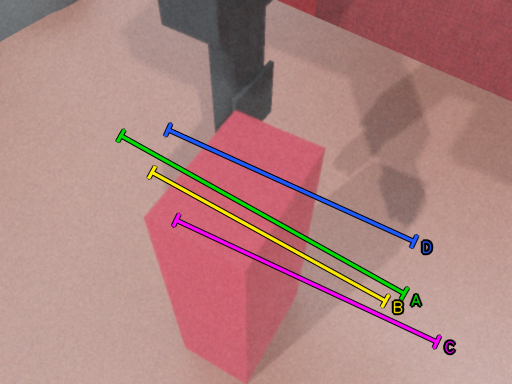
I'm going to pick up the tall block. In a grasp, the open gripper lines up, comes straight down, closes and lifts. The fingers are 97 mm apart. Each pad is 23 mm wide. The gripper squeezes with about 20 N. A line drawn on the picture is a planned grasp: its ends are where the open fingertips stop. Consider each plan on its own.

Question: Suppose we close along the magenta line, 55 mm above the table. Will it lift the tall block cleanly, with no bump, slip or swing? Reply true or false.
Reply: true

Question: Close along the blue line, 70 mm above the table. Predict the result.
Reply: It's held firmly, and lifts cleanly.

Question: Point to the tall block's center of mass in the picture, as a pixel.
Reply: [241, 266]
